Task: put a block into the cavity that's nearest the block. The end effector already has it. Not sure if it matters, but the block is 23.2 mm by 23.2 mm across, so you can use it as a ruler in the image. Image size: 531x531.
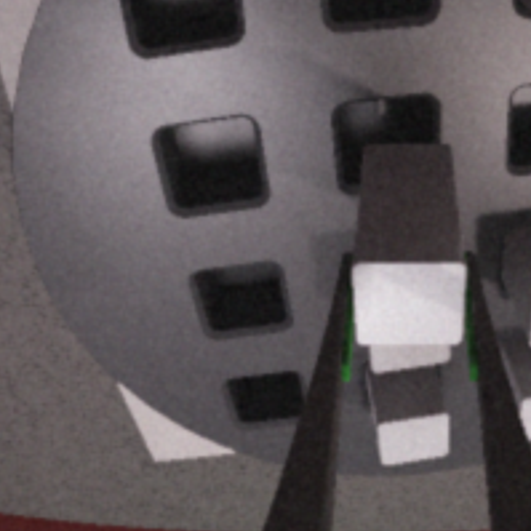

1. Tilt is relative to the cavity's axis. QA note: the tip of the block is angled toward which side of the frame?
Right

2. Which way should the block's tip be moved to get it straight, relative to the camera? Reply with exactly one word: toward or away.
toward

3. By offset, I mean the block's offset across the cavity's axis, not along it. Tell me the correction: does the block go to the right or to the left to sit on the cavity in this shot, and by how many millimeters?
To the left, 2.1 millimeters

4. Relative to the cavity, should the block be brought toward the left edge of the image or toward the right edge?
It should be brought toward the left edge.

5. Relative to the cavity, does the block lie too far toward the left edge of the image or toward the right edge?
It lies too far toward the right edge.

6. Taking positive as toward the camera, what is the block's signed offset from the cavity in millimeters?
-9.1 mm

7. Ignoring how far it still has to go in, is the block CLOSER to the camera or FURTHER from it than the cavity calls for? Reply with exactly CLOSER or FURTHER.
FURTHER
